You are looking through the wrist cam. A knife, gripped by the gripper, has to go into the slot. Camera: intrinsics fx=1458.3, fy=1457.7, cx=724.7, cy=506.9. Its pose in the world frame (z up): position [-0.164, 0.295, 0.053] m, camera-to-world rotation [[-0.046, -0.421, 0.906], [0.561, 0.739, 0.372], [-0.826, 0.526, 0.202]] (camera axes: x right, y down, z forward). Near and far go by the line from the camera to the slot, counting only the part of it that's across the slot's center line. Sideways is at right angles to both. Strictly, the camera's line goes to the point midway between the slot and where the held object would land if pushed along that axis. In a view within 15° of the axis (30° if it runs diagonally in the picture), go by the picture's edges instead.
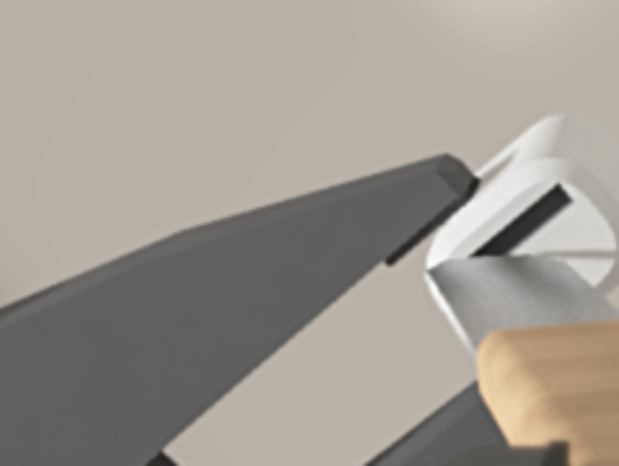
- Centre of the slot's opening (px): (510, 238)
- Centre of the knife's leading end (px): (486, 259)
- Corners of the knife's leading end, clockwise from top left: (444, 259), (528, 253), (528, 258), (444, 264)
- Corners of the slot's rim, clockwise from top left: (446, 274), (558, 182), (575, 202), (463, 293)
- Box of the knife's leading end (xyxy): [444, 253, 528, 264]
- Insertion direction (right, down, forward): [-0.04, -0.41, 0.91]
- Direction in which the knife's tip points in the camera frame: [-0.30, -0.34, 0.89]
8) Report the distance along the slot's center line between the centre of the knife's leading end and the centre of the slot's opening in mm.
Unclear when looking along the axis: roughly 0 to 10 mm. A look from the side would settle it.
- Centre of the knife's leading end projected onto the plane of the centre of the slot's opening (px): (489, 251)
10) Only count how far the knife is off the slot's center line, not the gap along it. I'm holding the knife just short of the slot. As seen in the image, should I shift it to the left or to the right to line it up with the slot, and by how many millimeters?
To the right, 2 mm
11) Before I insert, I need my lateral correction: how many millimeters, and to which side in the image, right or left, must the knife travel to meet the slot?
2 mm, right
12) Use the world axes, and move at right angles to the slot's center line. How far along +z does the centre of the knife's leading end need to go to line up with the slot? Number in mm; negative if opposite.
-3
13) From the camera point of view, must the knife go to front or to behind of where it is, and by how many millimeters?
To front, 3 mm
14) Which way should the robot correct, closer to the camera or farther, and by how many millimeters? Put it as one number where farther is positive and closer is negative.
-3 mm
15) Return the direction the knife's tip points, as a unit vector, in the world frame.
[0.96, -0.09, 0.25]
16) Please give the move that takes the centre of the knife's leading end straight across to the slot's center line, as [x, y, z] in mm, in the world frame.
[0.0, 0.2, -3.4]
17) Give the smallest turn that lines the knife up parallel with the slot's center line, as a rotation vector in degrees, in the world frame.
[0, 14, 6]
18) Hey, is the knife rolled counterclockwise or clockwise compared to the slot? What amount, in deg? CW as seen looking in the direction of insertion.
38 deg clockwise
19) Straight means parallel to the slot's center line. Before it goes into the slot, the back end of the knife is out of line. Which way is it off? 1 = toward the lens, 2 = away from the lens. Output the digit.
1
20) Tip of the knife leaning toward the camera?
No
